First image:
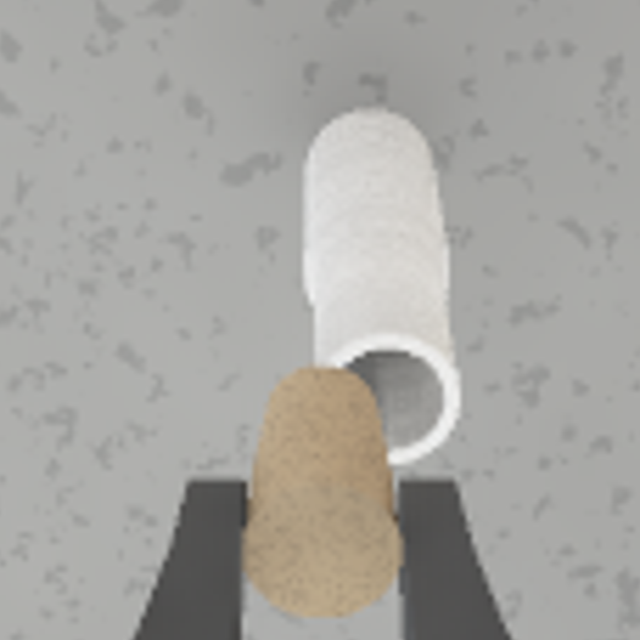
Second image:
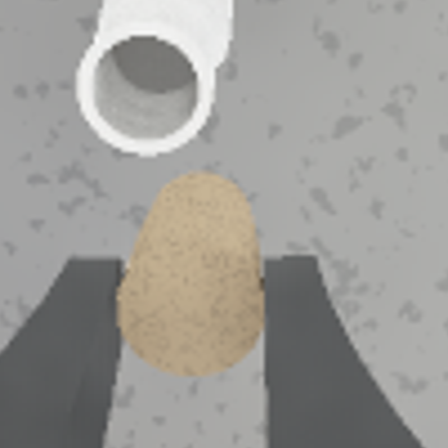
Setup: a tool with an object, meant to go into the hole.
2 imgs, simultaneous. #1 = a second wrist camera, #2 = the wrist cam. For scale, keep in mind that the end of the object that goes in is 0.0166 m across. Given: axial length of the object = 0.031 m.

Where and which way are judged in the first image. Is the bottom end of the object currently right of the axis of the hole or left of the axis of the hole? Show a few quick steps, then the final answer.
Tip at (321, 415), hole at (387, 401)
Gap along the axis ≈ 26.6 mm
Pushed straight in, it lands at (321, 324)
Its miss has a component of 62.0 px left
Scale that way ≈ 6.98 px/mm
Offset = 62.0 / 6.98 = 8.9 mm
So: left
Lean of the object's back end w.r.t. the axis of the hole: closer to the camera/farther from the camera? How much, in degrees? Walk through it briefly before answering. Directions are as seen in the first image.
If it were straight, the object would be seen about 29° from end-on
It's seen about 29° from end-on
Its back end leans 29 - 29 = 0°
So: 0 degrees
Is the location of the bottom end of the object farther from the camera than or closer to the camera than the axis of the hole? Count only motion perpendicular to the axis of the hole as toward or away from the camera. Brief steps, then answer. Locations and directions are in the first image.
The first image: tip at (321, 415), hole at (387, 401)
The second image: tip at (201, 220), hole at (145, 89)
Let g be the gap along the axis, d the offset away from the first image's camera, and s the offset to the right in the first image
s ≈ -8.9 mm
In the first image it looks 1.2 mm out along the axis: 0.47 g + 0.88 d + 0.04 s = 1.2
In the second image it looks 14.8 mm out along the axis: 0.26 g - 0.89 d + 0.37 s = 14.8
Solving: g = 26.7 mm, d = -12.5 mm
So: closer
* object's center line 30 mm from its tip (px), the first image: (321, 547)
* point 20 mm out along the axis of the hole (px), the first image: (392, 472)
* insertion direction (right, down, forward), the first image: [0.00, -0.46, 0.89]
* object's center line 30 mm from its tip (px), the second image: (191, 306)
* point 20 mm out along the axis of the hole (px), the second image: (134, 123)
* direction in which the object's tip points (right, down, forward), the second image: [-0.02, -0.36, 0.93]
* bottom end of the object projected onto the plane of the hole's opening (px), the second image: (207, 163)
